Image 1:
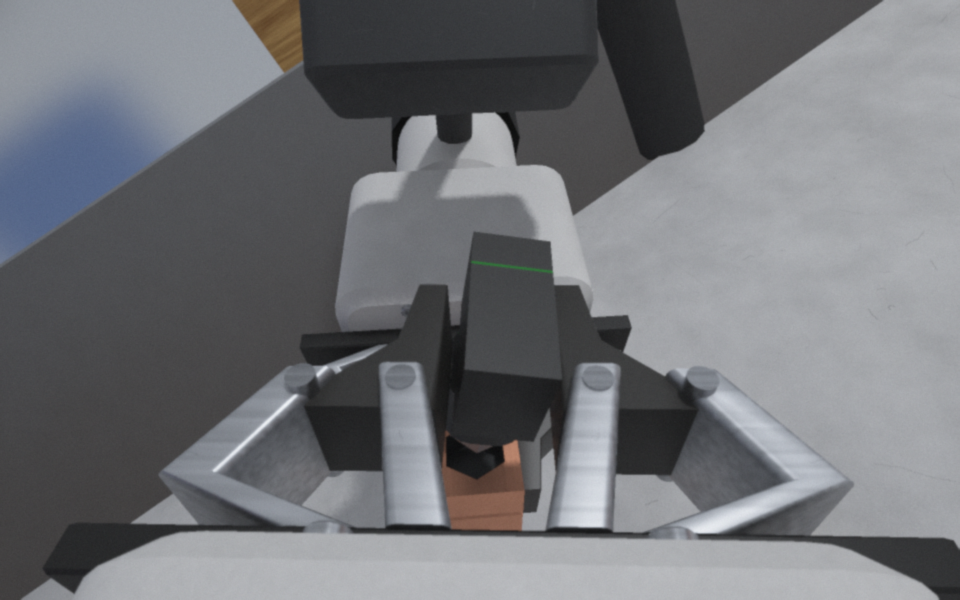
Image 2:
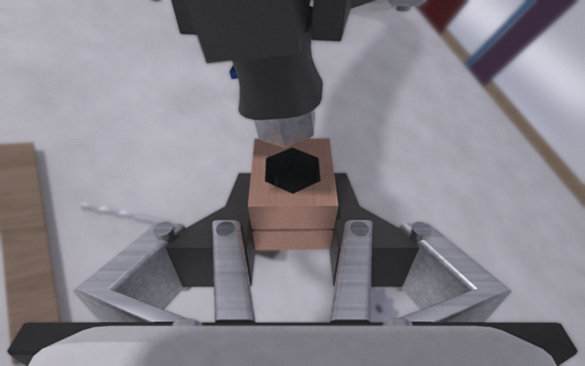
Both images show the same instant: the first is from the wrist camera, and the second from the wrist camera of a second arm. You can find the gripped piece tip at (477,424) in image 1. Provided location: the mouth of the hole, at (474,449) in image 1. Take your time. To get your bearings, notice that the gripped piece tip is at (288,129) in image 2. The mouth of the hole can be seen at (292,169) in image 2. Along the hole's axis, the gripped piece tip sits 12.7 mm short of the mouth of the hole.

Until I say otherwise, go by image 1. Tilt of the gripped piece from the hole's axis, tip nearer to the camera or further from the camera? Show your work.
Tip at (477,424)
30 mm back along its center line: (498,348)
If it were straight, that would be at (474,335)
The difference has a component of 12.8 px nearer to the camera
At about 3.73 px/mm, that's 12.8 / 3.73 = 3.4 mm
Its tail end leans asin(3.4 / 30) = 7° that way, so its tip points further from the camera
Answer: Further

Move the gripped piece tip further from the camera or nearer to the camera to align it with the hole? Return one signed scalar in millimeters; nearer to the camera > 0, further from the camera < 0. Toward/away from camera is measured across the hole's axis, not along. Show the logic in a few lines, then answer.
Image 1: tip at (477,424), hole at (474,449)
Image 2: tip at (288,129), hole at (292,169)
Let g be the gap along the axis, d the offset away from image 1's camera, and s the offset to the right in image 1
s ≈ 1.1 mm
In image 1 it looks 5.6 mm out along the axis: 0.53 g + 0.85 d - 0.01 s = 5.6
In image 2 it looks 9.6 mm out along the axis: 0.67 g - 0.74 d + 0.01 s = 9.6
Solving: g = 12.8 mm, d = -1.4 mm
Answer: -1.4

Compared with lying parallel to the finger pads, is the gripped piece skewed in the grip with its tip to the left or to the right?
Left

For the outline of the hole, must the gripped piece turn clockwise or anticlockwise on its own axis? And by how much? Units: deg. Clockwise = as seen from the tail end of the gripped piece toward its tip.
6 degrees anticlockwise

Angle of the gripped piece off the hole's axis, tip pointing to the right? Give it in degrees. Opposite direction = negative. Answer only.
-9

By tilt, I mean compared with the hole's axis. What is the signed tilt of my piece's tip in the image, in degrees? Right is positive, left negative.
-9°
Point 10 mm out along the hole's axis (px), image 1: (473,426)
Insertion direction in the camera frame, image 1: [0.02, 0.74, 0.67]
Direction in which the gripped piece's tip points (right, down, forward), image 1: [-0.14, 0.66, 0.74]
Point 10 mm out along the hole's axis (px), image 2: (292,141)
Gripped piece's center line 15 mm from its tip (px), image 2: (276,70)
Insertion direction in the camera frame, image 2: [0.00, 0.64, 0.77]
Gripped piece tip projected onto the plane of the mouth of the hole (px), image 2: (288,165)
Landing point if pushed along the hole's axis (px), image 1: (479,453)

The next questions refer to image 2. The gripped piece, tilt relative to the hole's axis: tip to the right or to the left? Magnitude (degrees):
9 degrees right

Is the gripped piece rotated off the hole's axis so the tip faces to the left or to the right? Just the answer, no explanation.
Right
